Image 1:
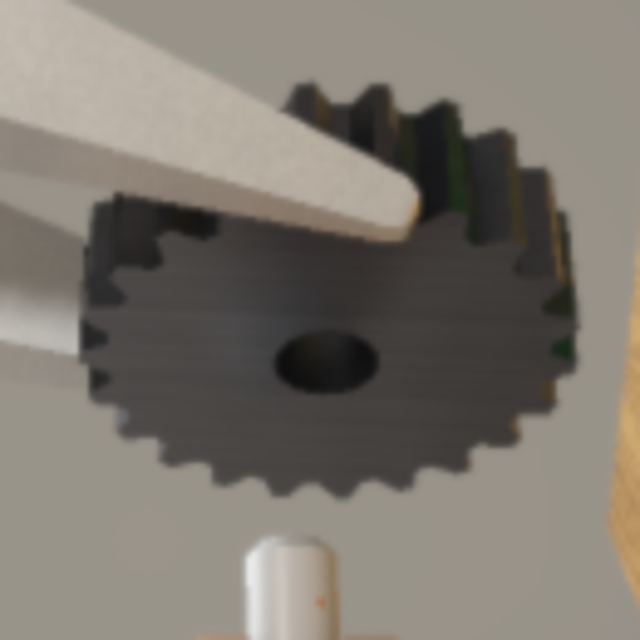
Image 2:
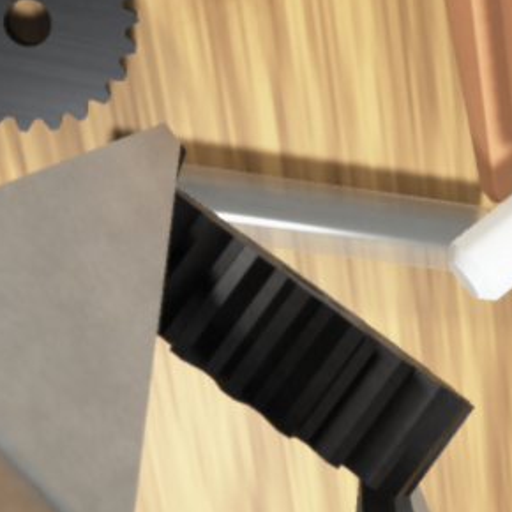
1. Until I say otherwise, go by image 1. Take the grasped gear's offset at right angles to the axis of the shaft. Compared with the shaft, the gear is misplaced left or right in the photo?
Right

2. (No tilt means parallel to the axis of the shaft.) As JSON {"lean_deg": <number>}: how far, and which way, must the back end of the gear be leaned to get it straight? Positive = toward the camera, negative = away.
{"lean_deg": 17}

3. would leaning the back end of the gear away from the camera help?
no

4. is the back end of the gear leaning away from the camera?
yes

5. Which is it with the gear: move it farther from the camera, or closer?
Move it farther from the camera, 10.2 mm.
